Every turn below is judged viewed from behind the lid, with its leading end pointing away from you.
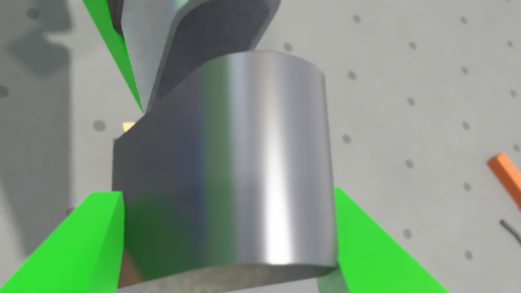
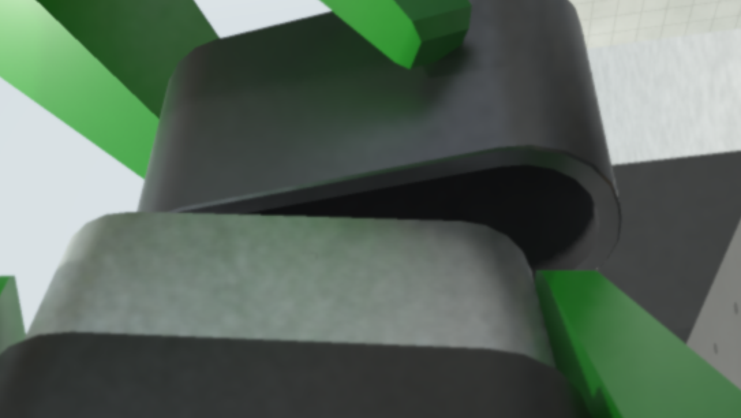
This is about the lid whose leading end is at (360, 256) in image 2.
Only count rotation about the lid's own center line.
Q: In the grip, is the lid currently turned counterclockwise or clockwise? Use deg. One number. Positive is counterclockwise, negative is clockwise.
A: -31.7

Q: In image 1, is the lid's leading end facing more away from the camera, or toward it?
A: Away

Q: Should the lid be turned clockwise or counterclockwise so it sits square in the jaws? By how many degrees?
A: 31.7° counterclockwise
